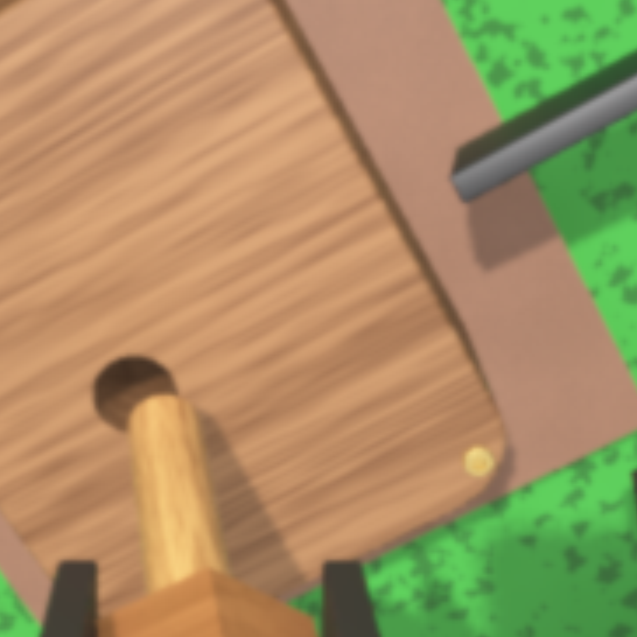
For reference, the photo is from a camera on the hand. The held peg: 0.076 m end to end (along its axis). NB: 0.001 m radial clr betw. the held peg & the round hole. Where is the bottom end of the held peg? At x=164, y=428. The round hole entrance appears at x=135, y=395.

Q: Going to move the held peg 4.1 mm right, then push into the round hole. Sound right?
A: No. That move goes the wrong way. Tilt the held peg's back end 6° left and 3° toward the camera, pivoting on its leading end. Shift the held peg 4.1 mm left. Then push it straight in.
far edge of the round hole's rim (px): x=132, y=433
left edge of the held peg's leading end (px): x=127, y=426
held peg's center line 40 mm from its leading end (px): x=194, y=619
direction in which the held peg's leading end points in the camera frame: [-0.10, -0.49, 0.86]
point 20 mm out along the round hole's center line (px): x=127, y=464
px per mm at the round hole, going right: 7.7
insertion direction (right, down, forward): [0.00, -0.44, 0.90]
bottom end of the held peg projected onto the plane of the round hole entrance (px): x=166, y=395
